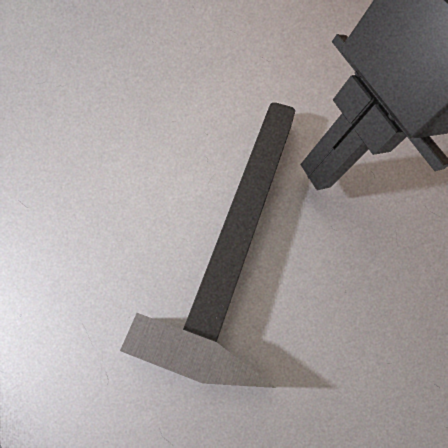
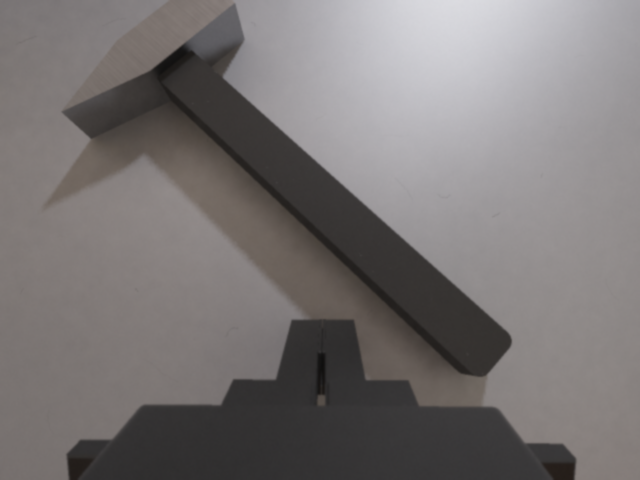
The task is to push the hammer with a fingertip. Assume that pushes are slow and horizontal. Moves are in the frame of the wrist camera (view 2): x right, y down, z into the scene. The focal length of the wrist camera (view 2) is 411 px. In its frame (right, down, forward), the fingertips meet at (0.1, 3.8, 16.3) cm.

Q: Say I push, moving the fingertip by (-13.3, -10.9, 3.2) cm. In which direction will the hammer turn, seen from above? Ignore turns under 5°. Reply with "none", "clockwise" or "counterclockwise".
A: clockwise

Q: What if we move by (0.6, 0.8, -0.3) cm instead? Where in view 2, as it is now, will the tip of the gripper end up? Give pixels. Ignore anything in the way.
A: (337, 358)
